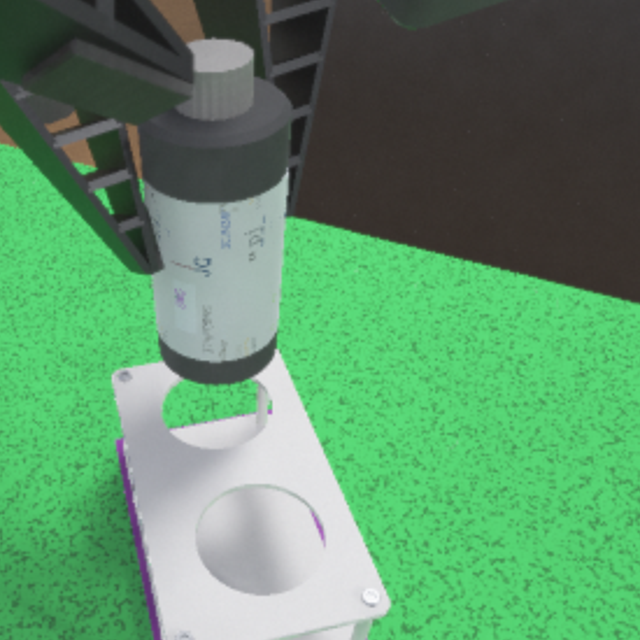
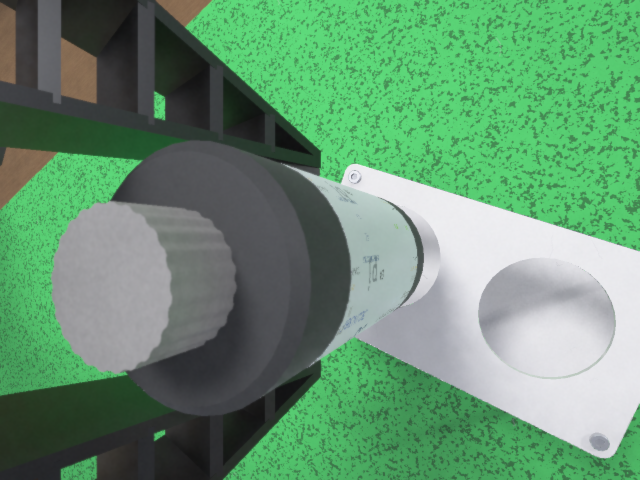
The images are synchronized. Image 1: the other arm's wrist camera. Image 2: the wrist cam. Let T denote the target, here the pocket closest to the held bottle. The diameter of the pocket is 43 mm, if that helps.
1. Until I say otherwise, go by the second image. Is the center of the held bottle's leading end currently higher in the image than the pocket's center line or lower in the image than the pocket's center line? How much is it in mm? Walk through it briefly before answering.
Leading end at (363, 256), pocket at (386, 256)
Gap along the axis ≈ 29.7 mm
Pushed straight in, it lands at (386, 253)
Its miss has a component of 2.6 px toward the top of the picture
Scale that way ≈ 2.44 px/mm
Offset = 2.6 / 2.44 = 1.1 mm
Final answer: 1.1 mm higher
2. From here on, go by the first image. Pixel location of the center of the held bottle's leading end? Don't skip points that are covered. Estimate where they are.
(217, 347)
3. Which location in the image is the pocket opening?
(216, 405)
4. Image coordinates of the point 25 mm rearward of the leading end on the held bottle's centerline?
(216, 291)
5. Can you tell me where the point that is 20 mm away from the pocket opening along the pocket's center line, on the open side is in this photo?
(215, 368)
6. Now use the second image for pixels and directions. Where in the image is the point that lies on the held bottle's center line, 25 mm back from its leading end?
(336, 259)
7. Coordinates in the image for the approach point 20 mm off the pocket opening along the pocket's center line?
(372, 258)
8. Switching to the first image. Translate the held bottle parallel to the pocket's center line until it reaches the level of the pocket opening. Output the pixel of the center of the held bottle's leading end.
(218, 404)
